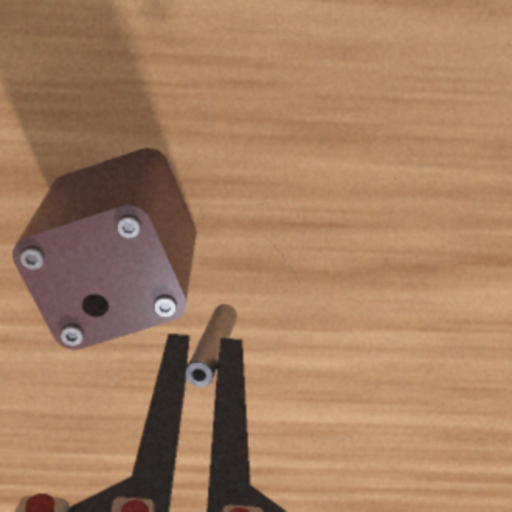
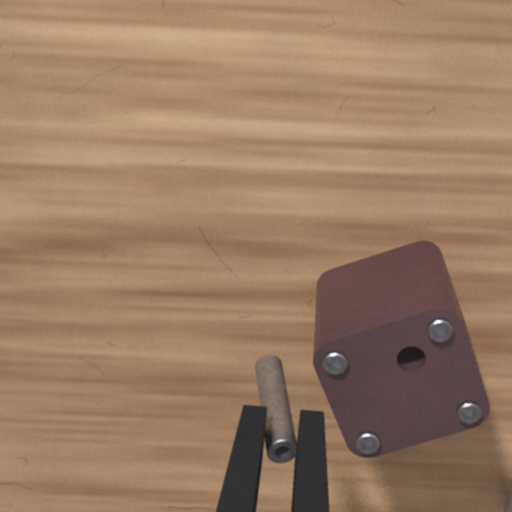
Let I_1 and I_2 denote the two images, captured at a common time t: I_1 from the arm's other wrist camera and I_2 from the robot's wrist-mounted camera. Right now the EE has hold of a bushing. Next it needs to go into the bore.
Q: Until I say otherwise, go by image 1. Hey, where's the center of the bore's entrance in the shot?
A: (95, 305)
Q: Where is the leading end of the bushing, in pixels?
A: (225, 315)
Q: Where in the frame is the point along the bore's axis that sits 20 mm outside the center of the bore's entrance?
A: (79, 351)
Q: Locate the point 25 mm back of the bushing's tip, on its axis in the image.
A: (202, 366)
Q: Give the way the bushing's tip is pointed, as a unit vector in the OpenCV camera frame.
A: [0.15, -0.24, 0.96]
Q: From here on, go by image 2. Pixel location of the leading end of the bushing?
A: (268, 365)
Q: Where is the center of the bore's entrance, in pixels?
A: (411, 359)
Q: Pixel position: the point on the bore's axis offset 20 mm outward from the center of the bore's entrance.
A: (419, 407)
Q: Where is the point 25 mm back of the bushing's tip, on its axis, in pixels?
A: (280, 439)
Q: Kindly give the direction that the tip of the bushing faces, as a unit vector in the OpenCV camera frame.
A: [-0.19, -0.44, 0.88]
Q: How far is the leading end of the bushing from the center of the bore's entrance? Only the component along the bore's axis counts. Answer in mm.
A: 4 mm
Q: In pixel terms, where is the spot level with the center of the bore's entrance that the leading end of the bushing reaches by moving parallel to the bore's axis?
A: (269, 357)
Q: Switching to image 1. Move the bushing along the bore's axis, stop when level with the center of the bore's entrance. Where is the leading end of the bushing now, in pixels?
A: (225, 307)
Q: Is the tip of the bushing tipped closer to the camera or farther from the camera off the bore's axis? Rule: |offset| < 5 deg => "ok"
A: ok
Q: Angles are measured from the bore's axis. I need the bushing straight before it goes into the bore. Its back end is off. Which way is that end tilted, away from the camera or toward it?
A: Toward the camera.
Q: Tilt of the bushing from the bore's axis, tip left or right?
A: Right
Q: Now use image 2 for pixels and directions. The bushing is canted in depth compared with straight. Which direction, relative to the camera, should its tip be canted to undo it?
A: Away from the camera
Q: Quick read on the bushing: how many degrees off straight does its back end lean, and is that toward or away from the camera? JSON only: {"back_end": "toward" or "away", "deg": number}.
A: {"back_end": "away", "deg": 6.3}
